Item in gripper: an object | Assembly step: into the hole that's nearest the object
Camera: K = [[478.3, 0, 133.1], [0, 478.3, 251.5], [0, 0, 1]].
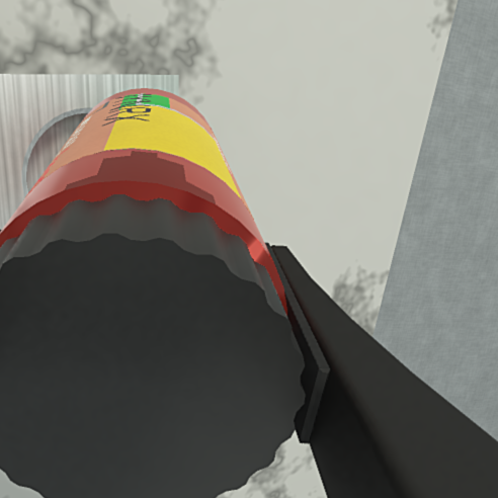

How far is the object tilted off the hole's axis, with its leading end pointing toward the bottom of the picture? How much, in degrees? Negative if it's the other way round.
-11
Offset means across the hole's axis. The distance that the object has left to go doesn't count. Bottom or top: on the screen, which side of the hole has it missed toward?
top
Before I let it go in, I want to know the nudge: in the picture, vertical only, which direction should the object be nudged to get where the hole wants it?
Down
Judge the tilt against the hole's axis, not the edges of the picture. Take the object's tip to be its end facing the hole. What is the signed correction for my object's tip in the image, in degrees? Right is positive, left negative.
-20°
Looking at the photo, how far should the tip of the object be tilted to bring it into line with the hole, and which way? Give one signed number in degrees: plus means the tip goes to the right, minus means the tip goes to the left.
-20°
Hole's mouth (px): [91, 178]
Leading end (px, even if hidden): [144, 164]
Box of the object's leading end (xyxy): [77, 94, 211, 225]
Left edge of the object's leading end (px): [77, 159]
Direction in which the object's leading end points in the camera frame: [0.05, -0.44, 0.90]
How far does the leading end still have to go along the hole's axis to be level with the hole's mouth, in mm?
Unclear from nearly end-on: roughly 37 to 58 mm. A look from the side would settle it.
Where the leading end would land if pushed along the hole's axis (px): [105, 153]
